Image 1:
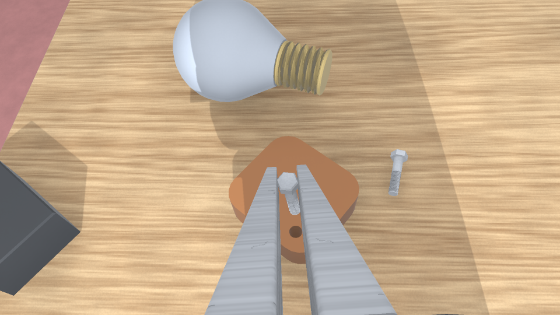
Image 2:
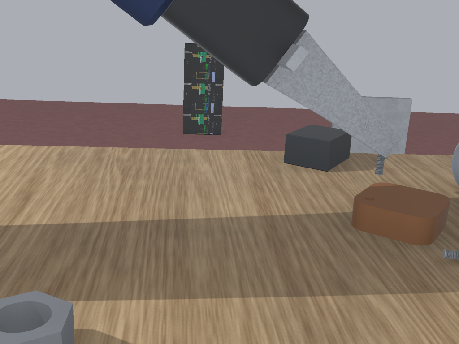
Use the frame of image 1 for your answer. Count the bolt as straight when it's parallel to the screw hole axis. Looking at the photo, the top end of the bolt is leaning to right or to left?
left
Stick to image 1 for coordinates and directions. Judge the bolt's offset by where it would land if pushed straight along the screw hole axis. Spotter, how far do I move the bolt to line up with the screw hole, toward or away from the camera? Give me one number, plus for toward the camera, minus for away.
+3.8 mm
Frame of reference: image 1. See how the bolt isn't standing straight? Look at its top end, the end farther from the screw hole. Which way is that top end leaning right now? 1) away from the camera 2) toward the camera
1
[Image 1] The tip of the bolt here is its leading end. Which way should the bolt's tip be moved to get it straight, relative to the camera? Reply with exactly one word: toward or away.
away
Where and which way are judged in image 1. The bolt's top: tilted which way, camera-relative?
Away from the camera.
